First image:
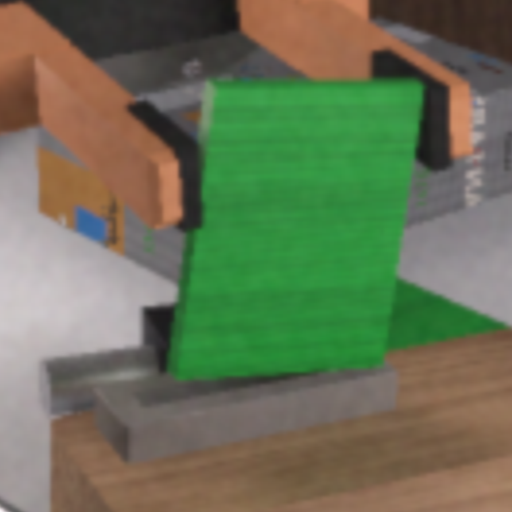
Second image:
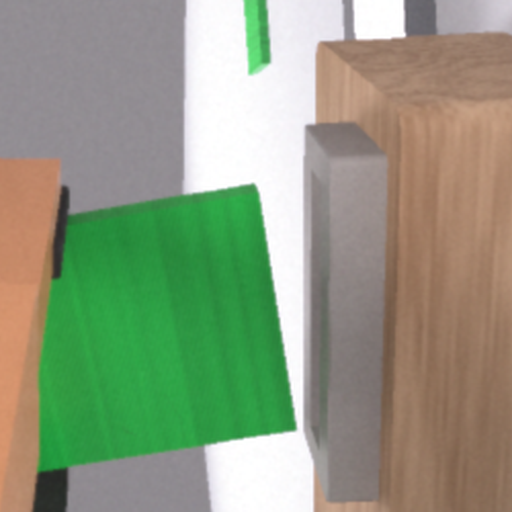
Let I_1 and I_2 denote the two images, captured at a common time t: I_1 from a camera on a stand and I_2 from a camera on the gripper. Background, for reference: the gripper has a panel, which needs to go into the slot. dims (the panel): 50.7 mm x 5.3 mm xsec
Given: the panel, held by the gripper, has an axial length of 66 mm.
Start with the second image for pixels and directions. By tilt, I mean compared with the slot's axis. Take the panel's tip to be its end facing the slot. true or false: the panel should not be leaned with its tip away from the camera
false
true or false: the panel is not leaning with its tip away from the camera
true
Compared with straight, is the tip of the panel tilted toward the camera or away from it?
The tip is tilted 4° toward the camera.
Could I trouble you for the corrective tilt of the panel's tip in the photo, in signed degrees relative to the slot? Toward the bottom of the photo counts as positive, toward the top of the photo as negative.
+7°
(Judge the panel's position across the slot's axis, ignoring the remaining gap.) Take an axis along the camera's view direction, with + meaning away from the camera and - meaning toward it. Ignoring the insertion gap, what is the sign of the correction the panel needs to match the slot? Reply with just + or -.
-
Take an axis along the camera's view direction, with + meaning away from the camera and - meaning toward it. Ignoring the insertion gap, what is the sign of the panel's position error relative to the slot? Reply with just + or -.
+
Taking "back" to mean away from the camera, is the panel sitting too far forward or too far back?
too far back
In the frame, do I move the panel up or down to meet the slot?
down
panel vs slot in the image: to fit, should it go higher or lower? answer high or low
low
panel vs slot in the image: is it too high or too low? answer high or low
high
